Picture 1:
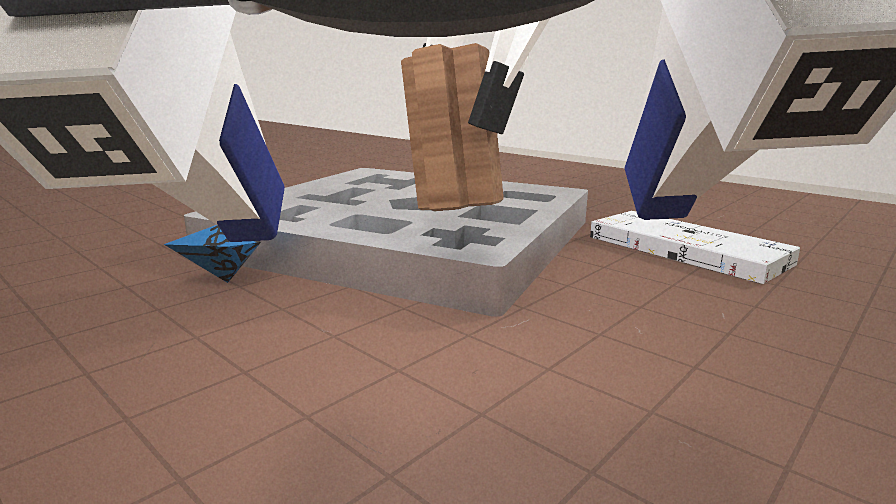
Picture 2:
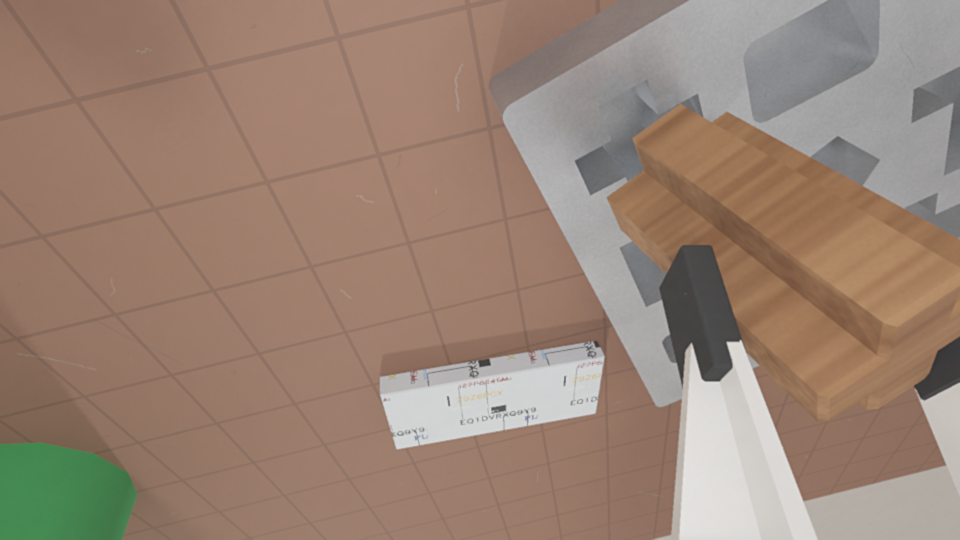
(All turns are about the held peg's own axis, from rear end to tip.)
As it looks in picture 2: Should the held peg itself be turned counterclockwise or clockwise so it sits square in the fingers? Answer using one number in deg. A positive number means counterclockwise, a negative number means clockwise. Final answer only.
-29

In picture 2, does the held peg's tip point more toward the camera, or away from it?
away

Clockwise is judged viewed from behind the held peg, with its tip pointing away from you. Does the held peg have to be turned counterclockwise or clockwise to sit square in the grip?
clockwise

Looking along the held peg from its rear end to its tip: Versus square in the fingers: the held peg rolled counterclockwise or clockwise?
counterclockwise
